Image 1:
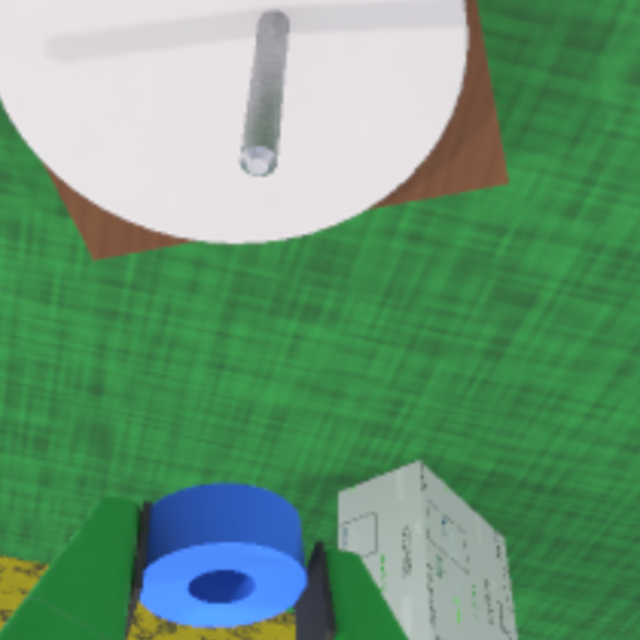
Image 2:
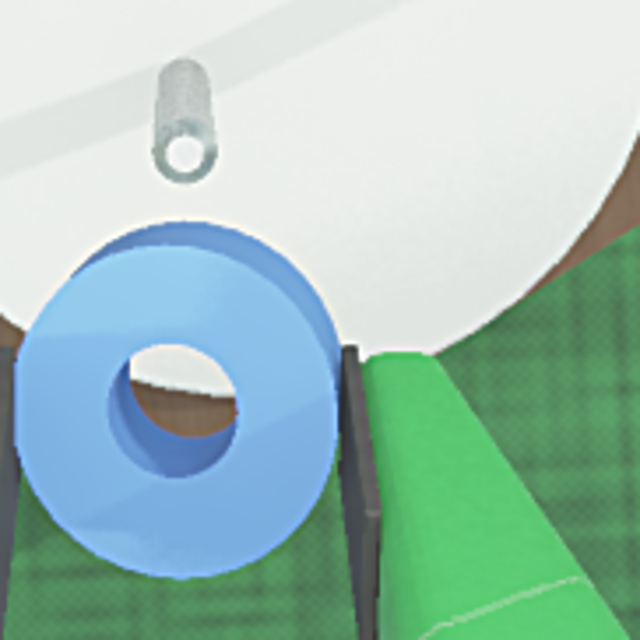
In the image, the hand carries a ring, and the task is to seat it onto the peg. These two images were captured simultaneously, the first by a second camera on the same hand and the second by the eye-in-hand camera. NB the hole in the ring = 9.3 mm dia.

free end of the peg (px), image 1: (257, 167)
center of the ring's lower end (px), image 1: (219, 527)
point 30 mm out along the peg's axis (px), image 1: (247, 262)
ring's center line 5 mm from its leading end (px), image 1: (220, 559)
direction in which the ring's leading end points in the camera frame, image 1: [-0.04, -0.68, 0.73]
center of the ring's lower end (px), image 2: (190, 375)
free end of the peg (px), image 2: (184, 154)
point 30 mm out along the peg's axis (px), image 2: (186, 203)
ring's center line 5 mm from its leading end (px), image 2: (180, 394)
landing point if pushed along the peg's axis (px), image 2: (185, 164)
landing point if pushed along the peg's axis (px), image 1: (259, 162)
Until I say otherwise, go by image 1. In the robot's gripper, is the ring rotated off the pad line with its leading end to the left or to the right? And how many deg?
9° left
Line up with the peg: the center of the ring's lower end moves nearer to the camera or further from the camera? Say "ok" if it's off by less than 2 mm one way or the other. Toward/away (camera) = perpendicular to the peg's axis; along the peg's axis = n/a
ok
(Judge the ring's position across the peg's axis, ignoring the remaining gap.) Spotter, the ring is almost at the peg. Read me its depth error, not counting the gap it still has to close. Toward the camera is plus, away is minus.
+1.3 mm
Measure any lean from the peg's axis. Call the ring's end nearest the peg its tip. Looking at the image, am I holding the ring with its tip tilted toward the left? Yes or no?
Yes
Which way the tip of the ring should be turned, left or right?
It should be turned to the right.
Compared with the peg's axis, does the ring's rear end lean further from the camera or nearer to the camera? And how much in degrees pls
2° further
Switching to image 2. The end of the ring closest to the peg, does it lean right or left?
It leans right.
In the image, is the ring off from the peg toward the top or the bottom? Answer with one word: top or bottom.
bottom
